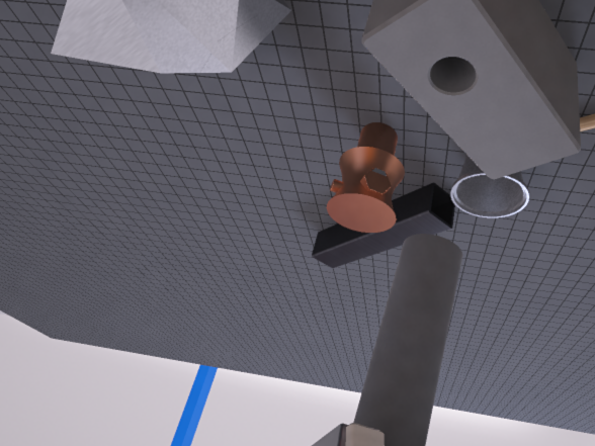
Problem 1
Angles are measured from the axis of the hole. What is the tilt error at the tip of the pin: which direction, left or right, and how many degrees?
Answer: Right, 5°
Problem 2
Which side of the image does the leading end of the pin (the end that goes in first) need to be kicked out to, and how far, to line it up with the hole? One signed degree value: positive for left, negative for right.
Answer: 5°
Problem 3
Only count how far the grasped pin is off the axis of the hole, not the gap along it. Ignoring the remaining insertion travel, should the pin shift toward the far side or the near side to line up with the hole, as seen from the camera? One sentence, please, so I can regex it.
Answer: It should shift toward the far side.
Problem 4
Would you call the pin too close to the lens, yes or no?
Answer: Yes
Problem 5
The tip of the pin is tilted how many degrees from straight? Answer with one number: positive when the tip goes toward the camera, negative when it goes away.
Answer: -2°
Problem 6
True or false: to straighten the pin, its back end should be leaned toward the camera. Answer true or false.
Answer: false
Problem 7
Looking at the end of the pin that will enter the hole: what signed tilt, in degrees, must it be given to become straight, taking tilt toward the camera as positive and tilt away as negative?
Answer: 2°
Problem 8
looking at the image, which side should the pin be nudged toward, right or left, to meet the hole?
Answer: left
